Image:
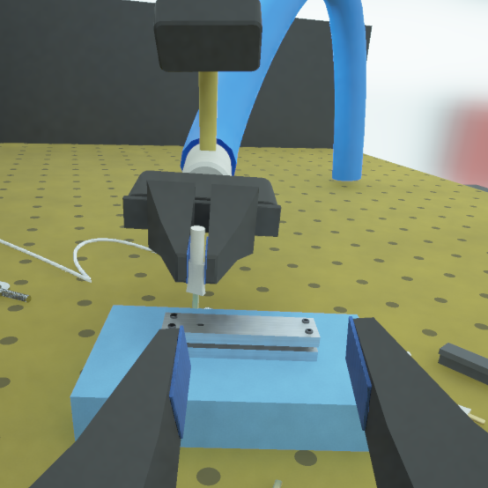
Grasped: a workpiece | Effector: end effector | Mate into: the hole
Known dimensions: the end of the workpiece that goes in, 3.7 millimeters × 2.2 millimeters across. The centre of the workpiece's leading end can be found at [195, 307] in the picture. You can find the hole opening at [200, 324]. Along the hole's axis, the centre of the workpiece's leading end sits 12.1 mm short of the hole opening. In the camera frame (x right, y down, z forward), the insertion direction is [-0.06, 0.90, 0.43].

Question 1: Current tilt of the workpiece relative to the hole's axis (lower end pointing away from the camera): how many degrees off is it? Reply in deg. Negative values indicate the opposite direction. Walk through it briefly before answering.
If it were straight, the workpiece would be seen about 64° from end-on
It's seen about 60° from end-on
Its upper end leans 64 - 60 = 4° closer to the camera, so its lower end points farther from the camera
So: 4

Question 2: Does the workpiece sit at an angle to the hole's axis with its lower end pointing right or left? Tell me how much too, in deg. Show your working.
Lower end at [195, 307]
30 mm back along its center line: [196, 257]
If it were straight, that would be at [196, 255]
The difference has a component of 0.5 px right
At about 1.95 px/mm, that's 0.5 / 1.95 = 0.3 mm
Its upper end leans asin(0.3 / 30) = 1° that way, so its lower end points left
So: left, 1°

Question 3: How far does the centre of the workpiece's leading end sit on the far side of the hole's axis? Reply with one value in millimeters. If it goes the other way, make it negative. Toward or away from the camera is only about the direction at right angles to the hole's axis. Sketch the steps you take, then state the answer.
Lower end at [195, 307], hole at [200, 324]
Gap along the axis ≈ 12.1 mm
Pushed straight in, it lands at [194, 327]
Its miss has a component of 2.6 px closer to the camera
Scale that way ≈ 0.85 px/mm
Offset = 2.6 / 0.85 = 3.1 mm
So: -3.1

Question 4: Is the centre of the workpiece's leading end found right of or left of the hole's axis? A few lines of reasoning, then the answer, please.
Lower end at [195, 307], hole at [200, 324]
Gap along the axis ≈ 12.1 mm
Pushed straight in, it lands at [194, 327]
Its miss has a component of 5.5 px left
Scale that way ≈ 1.8 px/mm
Offset = 5.5 / 1.8 = 3.1 mm
So: left

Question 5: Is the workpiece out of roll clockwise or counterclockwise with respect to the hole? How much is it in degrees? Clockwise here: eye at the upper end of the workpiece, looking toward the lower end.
Unclear from this view: somewhere between 49° clockwise and 18° counterclockwise. A closer look or another angle would help.

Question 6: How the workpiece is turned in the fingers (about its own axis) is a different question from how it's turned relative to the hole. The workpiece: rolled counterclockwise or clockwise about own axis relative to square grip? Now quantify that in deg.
Can't tell exactly from this view: somewhere between 58° clockwise and 9° counterclockwise. I'd look again from closer, or from another side.

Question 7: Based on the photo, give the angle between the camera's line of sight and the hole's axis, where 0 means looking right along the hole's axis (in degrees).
62°

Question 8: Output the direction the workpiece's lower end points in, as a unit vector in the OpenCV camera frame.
[-0.07, 0.87, 0.49]

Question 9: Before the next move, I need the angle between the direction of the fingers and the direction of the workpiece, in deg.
90°

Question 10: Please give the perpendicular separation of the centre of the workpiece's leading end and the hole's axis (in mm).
4.3 mm
